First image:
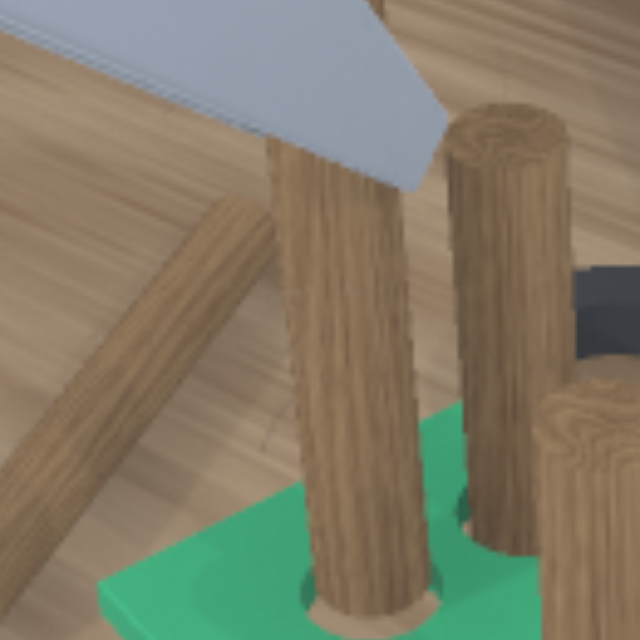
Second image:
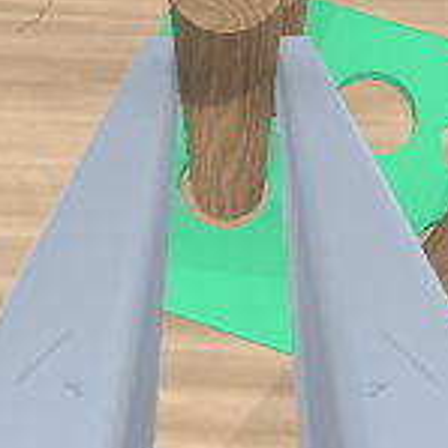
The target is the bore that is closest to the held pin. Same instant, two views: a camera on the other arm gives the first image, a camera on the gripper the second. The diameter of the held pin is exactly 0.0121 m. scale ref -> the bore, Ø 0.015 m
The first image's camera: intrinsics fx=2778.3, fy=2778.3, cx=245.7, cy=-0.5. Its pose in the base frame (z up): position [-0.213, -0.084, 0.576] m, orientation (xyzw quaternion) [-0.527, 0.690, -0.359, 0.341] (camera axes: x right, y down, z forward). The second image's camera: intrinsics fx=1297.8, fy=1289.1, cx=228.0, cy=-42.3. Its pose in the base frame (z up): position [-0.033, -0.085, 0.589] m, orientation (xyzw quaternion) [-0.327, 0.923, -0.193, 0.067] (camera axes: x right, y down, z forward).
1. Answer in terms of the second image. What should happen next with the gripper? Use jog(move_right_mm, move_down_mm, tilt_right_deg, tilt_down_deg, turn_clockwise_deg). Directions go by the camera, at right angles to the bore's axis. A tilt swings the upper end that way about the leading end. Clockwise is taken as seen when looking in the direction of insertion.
jog(-0.7, -0.5, 0, 0, 0)
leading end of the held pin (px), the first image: (372, 576)
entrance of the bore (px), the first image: (372, 589)
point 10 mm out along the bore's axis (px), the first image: (365, 515)
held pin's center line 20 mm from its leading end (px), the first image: (358, 425)
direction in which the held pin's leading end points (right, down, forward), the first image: [0.10, 0.86, 0.51]
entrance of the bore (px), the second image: (223, 184)
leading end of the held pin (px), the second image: (227, 184)
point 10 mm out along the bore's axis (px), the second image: (223, 169)
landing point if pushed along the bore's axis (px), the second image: (227, 187)
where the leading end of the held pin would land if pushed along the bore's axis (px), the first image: (374, 594)

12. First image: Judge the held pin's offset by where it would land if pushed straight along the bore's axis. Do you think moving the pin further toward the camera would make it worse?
Yes
